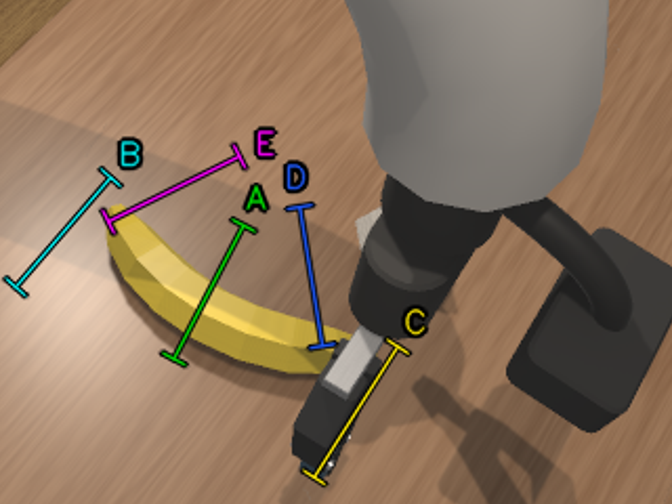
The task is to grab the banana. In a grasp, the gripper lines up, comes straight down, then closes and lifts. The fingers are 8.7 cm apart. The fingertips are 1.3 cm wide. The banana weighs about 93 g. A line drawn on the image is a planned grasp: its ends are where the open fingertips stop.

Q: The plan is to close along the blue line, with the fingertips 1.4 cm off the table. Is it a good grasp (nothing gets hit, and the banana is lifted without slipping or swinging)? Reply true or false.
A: false
